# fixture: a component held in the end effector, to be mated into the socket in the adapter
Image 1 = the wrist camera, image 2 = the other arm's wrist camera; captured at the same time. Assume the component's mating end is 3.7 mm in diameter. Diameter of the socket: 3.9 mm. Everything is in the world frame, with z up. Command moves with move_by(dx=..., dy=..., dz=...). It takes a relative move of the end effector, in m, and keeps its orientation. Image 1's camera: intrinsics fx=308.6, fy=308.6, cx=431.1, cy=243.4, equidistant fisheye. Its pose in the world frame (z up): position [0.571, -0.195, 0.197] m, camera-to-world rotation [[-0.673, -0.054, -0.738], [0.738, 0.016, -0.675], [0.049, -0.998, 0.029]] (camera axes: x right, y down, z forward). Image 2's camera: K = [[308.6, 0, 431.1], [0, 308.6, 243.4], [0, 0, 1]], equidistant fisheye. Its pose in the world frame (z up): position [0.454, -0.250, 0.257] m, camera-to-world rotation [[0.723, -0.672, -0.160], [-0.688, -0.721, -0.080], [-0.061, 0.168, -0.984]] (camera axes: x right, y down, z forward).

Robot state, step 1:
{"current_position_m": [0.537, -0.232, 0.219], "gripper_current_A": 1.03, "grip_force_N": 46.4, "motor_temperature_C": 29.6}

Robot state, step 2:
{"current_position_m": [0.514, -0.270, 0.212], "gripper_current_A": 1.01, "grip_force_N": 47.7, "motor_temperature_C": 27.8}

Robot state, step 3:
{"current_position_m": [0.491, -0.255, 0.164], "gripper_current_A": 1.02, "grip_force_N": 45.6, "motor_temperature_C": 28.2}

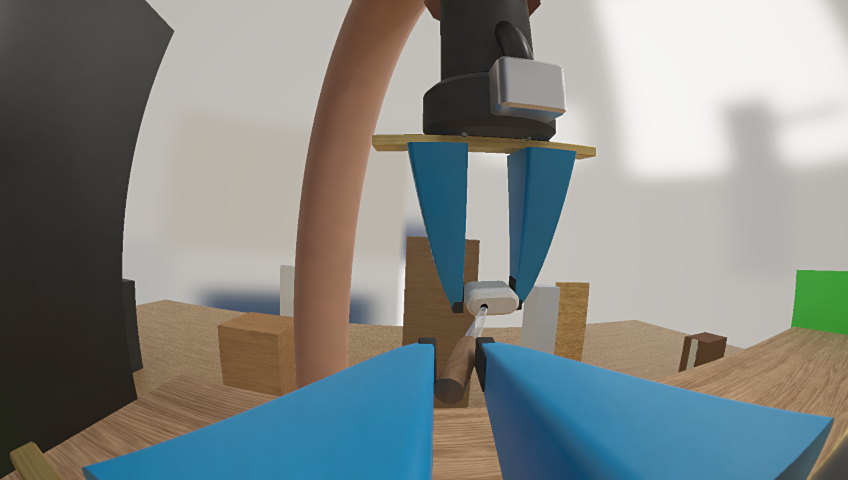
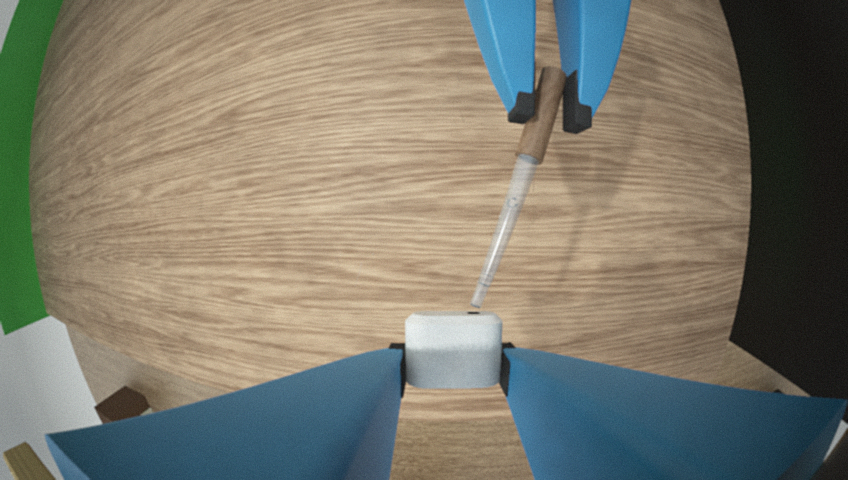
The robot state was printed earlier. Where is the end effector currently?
[0.491, -0.255, 0.164]
